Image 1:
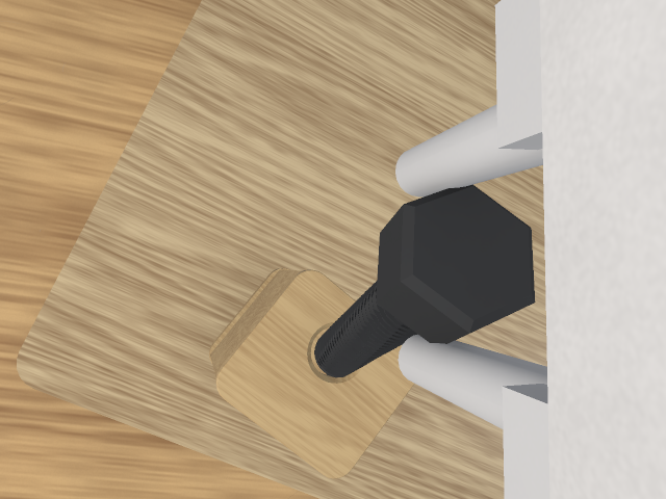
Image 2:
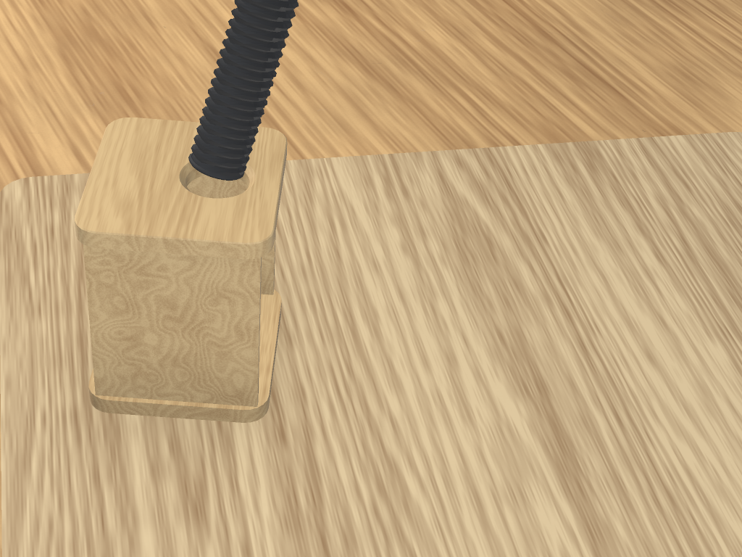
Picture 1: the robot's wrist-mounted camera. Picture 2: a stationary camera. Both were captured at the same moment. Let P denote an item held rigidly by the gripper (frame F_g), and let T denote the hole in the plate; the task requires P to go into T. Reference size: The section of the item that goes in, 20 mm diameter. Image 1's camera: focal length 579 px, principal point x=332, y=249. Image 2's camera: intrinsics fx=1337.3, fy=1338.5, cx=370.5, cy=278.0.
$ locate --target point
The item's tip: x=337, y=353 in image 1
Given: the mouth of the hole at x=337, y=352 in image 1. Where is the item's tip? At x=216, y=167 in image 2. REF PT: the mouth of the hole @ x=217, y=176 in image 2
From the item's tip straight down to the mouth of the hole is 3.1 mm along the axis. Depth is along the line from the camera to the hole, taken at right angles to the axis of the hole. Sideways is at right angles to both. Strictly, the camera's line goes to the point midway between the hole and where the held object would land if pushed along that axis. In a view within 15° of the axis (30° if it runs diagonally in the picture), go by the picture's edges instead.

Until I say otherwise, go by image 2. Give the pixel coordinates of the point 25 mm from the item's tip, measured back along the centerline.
x=236, y=100

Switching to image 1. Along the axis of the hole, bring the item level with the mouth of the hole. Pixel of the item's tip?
x=335, y=352

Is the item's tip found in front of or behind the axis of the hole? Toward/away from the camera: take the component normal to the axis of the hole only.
in front

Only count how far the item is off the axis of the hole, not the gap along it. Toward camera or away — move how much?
0.8 mm away from the camera.

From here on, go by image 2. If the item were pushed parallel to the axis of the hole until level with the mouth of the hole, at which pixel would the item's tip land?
x=216, y=175

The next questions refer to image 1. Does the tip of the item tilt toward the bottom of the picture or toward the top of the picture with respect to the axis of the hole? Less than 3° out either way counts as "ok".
down

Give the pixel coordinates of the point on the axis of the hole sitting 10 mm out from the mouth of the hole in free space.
x=343, y=356

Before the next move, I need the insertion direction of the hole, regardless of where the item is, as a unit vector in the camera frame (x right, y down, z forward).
[-0.25, 0.02, 0.97]

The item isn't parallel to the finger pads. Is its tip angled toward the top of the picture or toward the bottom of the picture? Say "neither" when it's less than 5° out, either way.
down

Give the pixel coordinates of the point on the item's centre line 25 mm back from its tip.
x=353, y=341
